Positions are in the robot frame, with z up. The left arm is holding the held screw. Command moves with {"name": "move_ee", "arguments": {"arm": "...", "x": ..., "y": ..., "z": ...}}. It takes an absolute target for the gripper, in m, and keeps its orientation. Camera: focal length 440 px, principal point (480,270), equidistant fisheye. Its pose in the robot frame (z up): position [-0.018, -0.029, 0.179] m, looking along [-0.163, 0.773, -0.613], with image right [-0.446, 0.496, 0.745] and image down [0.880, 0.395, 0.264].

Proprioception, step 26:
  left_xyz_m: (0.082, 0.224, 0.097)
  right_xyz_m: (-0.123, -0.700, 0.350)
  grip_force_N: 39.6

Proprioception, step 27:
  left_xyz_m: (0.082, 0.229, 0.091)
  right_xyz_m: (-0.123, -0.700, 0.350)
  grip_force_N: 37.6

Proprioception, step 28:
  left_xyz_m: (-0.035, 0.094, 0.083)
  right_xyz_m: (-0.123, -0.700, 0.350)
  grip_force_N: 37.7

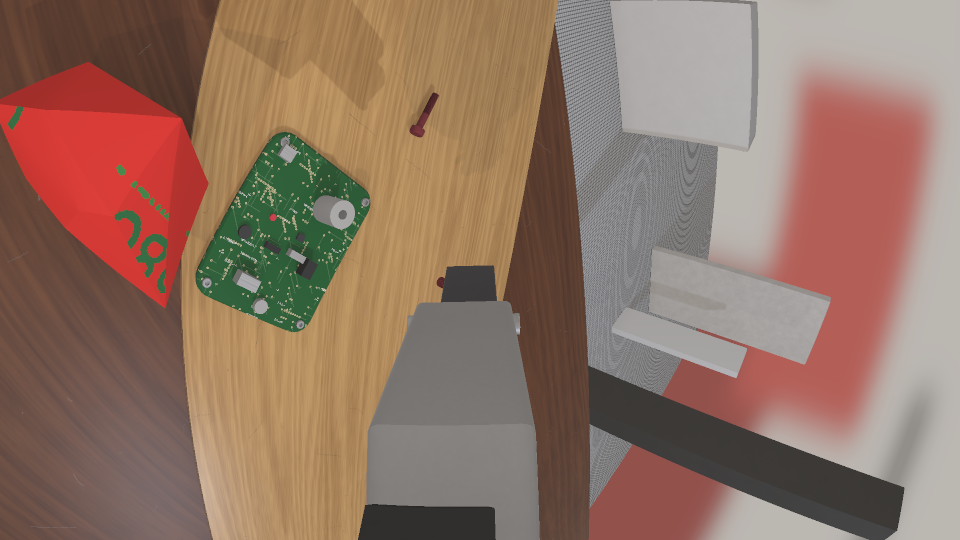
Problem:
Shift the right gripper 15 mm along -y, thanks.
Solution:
{"name": "move_ee", "arguments": {"arm": "right", "x": -0.123, "y": -0.715, "z": 0.350}}
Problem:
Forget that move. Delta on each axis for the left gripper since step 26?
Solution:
(-0.117, -0.130, -0.014)
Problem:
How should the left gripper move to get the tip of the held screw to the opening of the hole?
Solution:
{"name": "move_ee", "arguments": {"arm": "left", "x": -0.043, "y": 0.073, "z": 0.035}}
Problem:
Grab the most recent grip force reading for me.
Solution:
37.7 N
